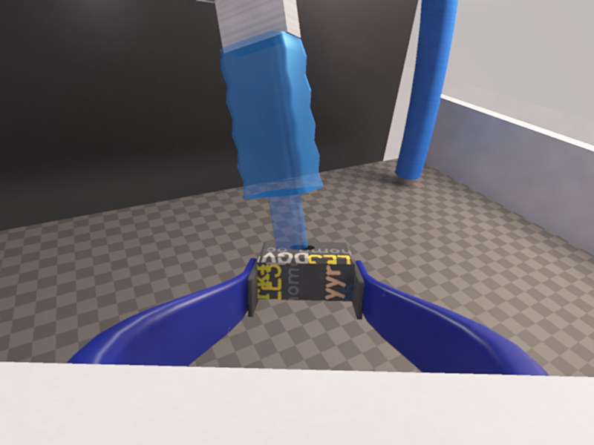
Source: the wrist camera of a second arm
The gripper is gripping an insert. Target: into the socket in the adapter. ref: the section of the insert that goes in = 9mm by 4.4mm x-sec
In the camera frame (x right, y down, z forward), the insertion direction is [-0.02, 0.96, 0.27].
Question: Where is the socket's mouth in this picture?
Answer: (302, 247)

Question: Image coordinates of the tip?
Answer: (291, 247)

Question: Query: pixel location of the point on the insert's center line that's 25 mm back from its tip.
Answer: (277, 153)

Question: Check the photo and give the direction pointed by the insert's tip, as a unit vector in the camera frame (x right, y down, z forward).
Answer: [0.14, 0.97, 0.18]

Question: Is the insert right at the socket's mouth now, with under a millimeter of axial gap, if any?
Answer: No

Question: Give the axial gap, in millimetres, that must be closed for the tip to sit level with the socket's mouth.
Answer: 18.2 mm

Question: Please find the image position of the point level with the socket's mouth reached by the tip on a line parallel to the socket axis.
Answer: (291, 308)

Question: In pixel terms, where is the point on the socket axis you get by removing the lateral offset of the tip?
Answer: (303, 204)

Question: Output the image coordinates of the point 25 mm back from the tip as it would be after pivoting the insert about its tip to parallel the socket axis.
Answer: (292, 152)

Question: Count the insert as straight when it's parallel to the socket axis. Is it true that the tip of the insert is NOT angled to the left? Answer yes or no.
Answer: yes

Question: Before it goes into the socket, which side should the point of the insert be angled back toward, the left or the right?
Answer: It should be angled back toward the left.

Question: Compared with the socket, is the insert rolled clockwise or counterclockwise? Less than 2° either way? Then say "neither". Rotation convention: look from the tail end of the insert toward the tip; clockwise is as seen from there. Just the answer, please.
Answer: Clockwise

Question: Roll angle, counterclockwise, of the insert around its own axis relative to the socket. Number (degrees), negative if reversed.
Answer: -26

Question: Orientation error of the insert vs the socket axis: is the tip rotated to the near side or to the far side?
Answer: Near side

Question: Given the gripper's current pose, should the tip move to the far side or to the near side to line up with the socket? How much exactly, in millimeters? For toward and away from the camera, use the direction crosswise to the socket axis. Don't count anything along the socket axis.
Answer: 47.7 mm to the far side

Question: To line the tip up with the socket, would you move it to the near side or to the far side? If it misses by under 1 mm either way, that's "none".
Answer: Far side

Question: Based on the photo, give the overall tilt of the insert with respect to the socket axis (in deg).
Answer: 11
